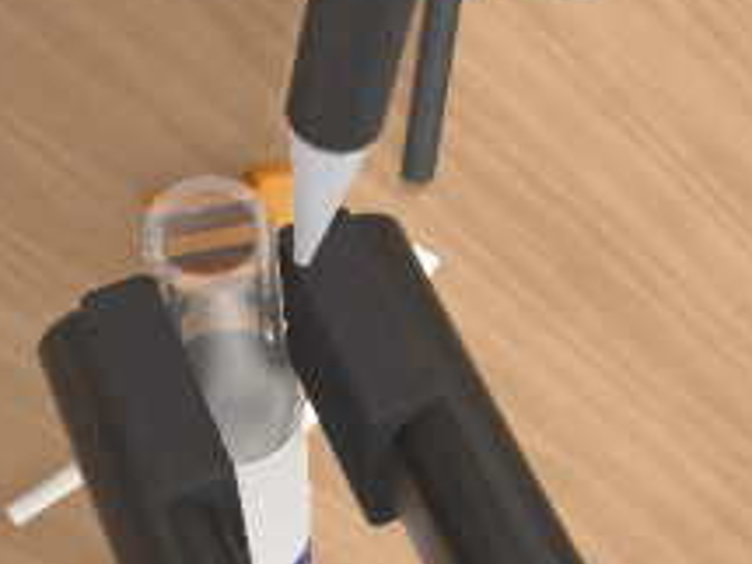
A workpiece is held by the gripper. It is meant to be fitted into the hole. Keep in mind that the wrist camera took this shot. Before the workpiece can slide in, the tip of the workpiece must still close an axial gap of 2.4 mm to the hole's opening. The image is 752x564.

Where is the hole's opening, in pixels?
[208, 233]
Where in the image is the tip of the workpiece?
[302, 259]
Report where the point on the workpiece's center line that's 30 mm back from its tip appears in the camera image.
[359, 9]
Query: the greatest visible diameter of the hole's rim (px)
99 px
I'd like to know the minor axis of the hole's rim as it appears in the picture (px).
86 px
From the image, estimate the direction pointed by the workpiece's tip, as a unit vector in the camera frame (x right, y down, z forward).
[-0.25, 0.77, 0.58]
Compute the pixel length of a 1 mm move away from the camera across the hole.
9.5
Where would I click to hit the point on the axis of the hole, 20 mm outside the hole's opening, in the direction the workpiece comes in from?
[194, 110]
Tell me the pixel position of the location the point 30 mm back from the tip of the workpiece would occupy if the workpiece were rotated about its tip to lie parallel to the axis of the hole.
[297, 61]
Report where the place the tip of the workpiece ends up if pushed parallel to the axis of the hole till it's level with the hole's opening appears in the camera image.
[302, 272]
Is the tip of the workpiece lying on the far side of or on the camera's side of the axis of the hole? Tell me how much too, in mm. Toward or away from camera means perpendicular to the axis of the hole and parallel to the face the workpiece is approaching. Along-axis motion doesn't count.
Camera's side, 4.7 mm
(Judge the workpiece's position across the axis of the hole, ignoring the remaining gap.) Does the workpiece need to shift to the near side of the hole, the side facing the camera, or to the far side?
far
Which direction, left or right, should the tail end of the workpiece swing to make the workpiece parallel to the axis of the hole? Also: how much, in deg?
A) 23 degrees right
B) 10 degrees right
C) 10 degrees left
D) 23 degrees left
C
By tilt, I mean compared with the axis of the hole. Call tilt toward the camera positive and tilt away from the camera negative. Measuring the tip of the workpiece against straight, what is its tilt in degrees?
+10°
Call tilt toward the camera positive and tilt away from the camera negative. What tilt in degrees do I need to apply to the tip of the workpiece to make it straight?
-10°
